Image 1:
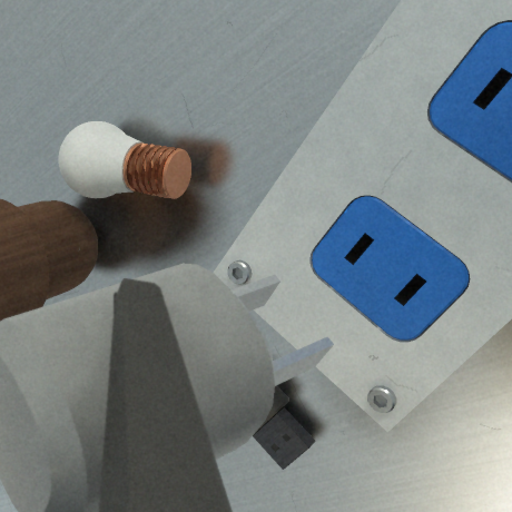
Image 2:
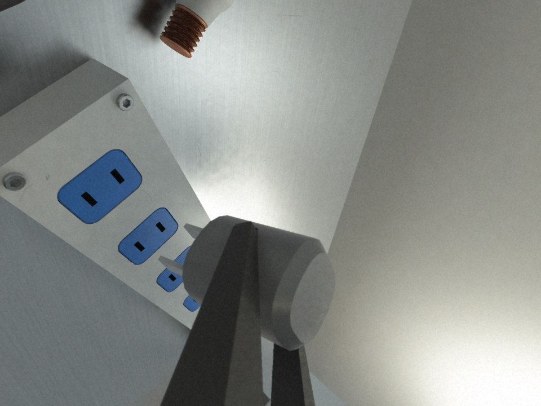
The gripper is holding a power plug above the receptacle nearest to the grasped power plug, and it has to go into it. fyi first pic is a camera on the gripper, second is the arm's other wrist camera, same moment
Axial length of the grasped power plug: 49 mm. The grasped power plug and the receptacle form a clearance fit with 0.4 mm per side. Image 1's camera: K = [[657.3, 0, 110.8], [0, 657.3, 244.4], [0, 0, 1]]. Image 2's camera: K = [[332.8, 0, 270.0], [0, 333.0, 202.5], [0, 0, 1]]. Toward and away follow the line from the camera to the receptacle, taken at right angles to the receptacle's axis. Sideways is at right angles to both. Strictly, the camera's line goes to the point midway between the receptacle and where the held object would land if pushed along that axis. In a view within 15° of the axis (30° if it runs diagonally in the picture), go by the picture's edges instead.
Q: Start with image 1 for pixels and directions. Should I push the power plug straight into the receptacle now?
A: No. Tilt the power plug's rear end 18.3° right and 4.9° up in the image, pivoting on its tip. Move the power plug 1 mm right and 2 mm down in the image. Then push it straight in.
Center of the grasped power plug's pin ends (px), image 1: (296, 319)
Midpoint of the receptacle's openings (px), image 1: (384, 269)
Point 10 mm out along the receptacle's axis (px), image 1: (368, 281)
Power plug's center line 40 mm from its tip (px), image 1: (77, 409)
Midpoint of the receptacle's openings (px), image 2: (103, 187)
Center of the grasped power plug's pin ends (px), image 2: (176, 246)
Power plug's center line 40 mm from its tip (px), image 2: (281, 285)
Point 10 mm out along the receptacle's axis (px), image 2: (118, 200)
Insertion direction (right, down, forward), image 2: [-0.74, -0.48, 0.46]
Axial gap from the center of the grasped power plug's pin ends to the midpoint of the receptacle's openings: 41 mm
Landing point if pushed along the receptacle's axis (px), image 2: (109, 185)
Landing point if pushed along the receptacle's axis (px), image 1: (379, 259)
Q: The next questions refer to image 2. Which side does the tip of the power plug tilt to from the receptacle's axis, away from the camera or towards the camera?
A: Away
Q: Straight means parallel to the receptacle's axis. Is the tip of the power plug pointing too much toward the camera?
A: No
